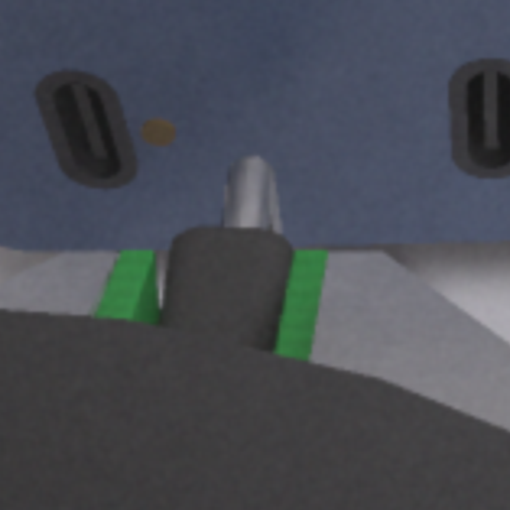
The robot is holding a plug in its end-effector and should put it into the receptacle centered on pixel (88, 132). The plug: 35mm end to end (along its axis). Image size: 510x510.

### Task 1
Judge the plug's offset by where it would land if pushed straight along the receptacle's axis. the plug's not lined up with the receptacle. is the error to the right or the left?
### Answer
to the right
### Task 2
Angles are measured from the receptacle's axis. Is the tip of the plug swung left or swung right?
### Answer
It's swung right.
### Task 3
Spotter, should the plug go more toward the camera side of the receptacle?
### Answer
No
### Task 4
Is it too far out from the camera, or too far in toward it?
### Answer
Too far in toward the camera, 3.3 mm.
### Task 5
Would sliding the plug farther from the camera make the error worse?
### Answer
No
